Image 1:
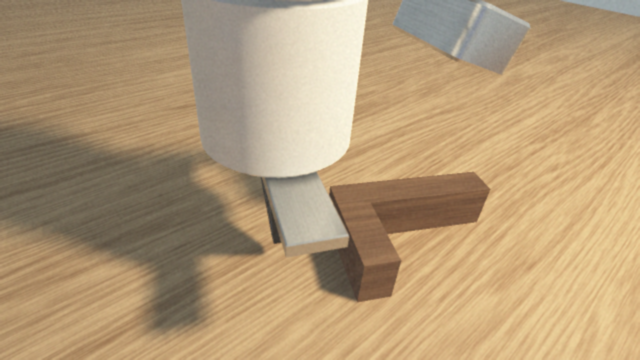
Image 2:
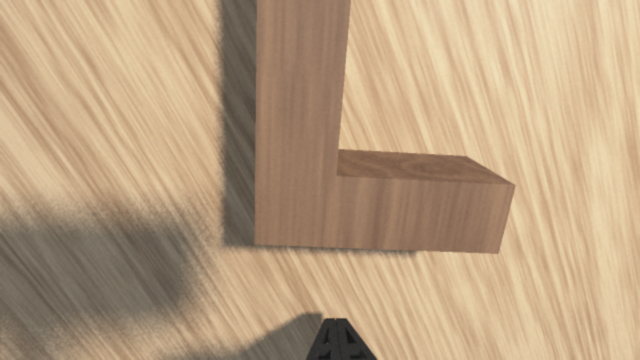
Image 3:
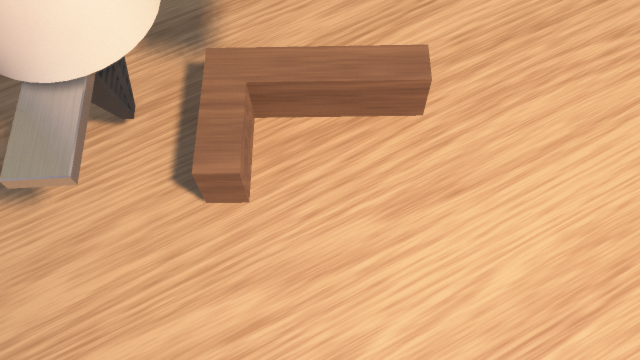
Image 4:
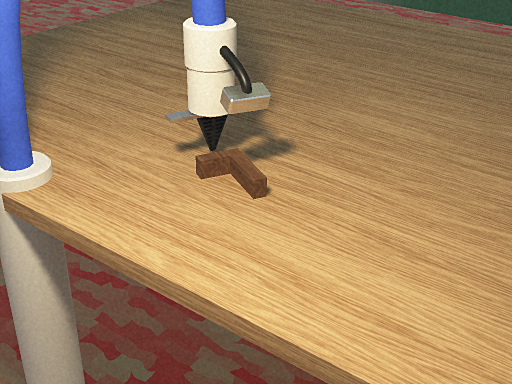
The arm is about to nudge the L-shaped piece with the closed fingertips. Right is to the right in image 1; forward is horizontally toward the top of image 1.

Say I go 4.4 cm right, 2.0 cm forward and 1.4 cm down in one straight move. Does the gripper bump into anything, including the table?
Yes.
